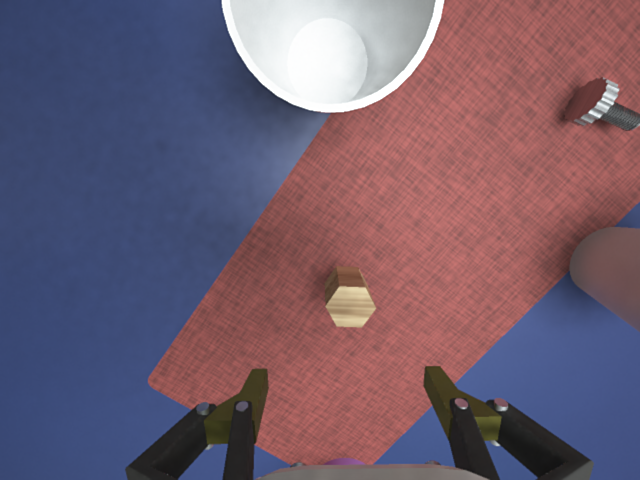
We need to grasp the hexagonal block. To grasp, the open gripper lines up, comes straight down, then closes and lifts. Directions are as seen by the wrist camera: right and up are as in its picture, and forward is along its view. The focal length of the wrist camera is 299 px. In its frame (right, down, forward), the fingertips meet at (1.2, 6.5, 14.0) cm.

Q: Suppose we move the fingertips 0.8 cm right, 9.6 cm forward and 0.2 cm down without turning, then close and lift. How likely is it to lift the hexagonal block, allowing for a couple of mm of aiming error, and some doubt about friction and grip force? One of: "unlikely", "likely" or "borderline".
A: unlikely

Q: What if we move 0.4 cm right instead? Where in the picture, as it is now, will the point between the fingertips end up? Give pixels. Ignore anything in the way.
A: (354, 377)

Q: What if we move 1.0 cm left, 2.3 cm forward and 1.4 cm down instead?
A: (324, 384)
